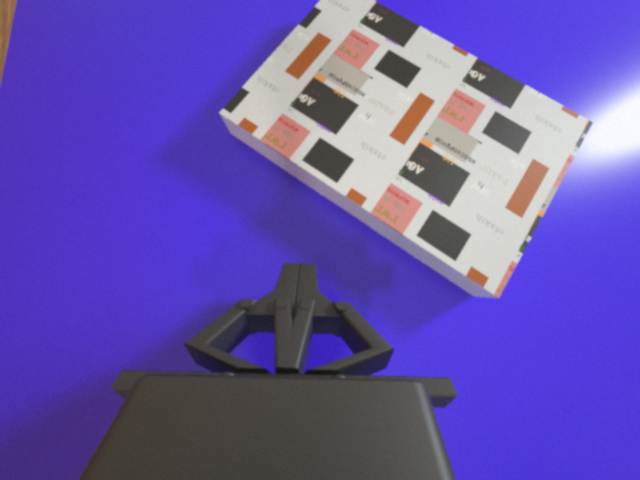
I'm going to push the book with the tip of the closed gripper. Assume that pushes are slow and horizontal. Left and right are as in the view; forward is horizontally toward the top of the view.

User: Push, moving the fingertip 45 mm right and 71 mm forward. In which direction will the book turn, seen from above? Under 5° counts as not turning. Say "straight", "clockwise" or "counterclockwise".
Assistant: straight

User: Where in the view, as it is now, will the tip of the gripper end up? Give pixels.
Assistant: (376, 154)
